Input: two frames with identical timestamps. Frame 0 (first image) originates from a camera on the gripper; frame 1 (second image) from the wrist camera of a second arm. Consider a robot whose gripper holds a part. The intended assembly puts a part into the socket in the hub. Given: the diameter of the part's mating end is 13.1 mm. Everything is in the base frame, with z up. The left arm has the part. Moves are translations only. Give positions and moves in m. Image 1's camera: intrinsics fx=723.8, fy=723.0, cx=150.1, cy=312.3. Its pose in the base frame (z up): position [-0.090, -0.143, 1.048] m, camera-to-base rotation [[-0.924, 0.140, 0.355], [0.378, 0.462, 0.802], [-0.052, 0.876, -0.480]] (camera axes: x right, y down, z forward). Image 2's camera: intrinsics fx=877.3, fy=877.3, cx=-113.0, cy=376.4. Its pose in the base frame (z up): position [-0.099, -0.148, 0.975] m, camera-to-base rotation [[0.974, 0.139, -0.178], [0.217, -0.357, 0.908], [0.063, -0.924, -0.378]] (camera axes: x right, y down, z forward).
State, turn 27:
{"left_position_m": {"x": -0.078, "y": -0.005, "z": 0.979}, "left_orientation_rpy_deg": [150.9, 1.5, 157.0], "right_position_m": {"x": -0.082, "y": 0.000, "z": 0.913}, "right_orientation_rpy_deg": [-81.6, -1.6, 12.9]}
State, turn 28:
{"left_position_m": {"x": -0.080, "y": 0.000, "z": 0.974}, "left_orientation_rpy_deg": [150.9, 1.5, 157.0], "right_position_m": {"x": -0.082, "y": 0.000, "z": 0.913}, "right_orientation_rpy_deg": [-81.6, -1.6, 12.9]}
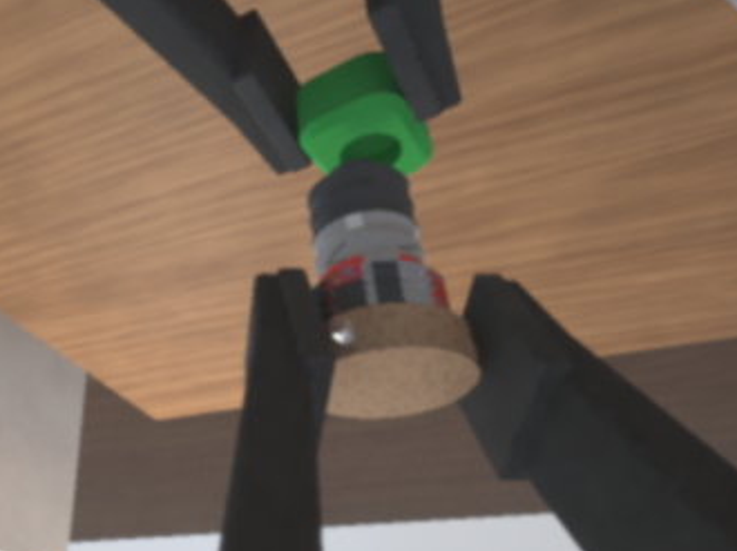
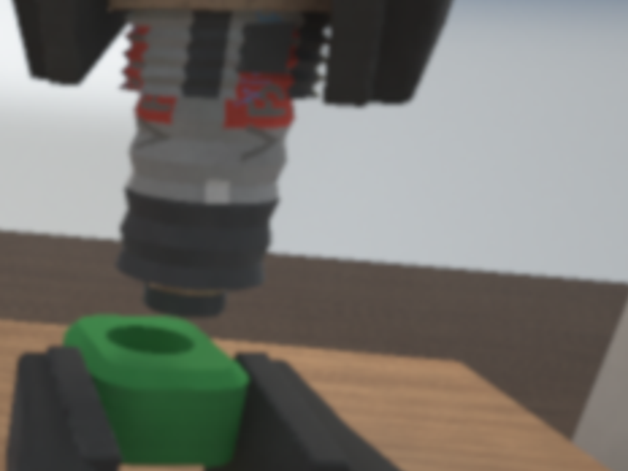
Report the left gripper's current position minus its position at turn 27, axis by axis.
{"x": -0.002, "y": 0.005, "z": -0.005}
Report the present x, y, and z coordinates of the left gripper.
{"x": -0.080, "y": 0.000, "z": 0.974}
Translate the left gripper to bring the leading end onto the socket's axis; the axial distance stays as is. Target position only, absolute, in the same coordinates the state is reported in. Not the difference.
{"x": -0.084, "y": 0.001, "z": 0.974}
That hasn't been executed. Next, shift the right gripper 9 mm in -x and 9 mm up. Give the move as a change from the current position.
{"x": -0.009, "y": 0.000, "z": 0.009}
